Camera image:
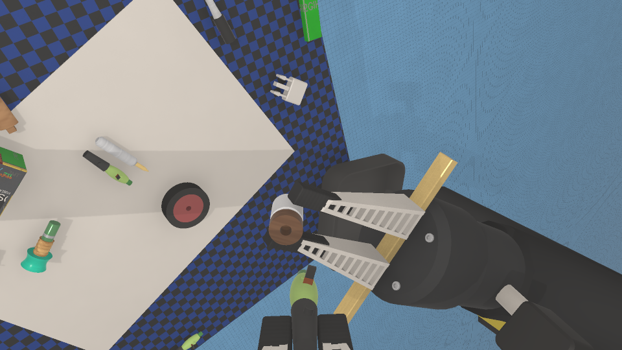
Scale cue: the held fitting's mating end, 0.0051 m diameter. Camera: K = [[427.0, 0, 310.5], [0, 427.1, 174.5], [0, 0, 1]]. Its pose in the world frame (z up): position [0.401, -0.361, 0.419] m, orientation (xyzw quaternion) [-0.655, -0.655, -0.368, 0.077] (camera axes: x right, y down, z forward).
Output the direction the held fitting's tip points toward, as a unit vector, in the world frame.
[0.21, 0.57, -0.79]
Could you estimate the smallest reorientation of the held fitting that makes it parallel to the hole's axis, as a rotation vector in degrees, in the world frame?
[-1, 10, 7]
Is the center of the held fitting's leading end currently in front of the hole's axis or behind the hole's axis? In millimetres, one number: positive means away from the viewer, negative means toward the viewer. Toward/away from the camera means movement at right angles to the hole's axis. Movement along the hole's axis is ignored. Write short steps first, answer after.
Tip at [303, 275], hole at [285, 230]
Gap along the axis ≈ 24.9 mm
Pushed straight in, it lands at [303, 241]
Its miss has a component of 10.7 px away from the viewer
Scale that way ≈ 1.94 px/mm
Offset = 10.7 / 1.94 = 5.5 mm
Answer: 5.5
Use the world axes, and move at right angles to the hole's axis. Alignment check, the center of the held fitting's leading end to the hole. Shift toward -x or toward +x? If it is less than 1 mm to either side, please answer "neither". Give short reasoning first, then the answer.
Move to the right ≈ -8.1 mm, along [-0.08, 0.81, 0.58]
Move away from the viewer ≈ -5.5 mm, along [1.00, 0.06, 0.05]
x: -8.1 × -0.08 + -5.5 × 1.0 = -4.9 mm
Answer: -x
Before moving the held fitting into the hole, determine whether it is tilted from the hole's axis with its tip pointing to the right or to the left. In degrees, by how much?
0°
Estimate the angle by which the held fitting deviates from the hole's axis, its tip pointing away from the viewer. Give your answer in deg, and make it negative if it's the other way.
12
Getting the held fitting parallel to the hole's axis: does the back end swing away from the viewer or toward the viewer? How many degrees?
12° away
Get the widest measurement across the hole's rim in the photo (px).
12
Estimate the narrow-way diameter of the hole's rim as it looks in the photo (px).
10
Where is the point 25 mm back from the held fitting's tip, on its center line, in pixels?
[304, 305]
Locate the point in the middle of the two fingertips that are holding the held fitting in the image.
[304, 325]
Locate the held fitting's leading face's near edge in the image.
[303, 269]
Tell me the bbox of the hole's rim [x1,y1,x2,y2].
[279, 225, 291, 235]
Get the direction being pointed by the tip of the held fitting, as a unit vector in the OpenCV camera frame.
[-0.03, -0.18, 0.98]
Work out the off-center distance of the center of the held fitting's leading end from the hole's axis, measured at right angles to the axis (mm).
9.8
